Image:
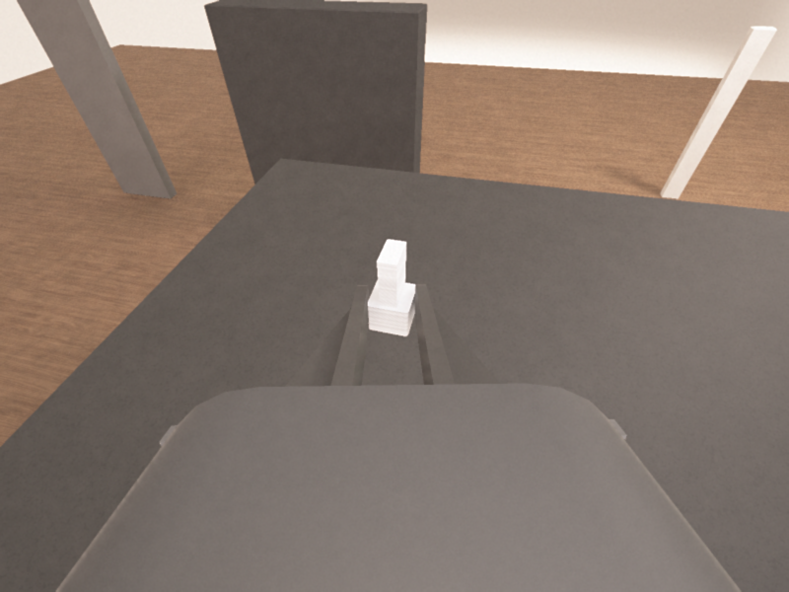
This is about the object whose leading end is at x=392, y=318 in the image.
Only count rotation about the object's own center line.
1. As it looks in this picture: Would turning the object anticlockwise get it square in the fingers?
Yes
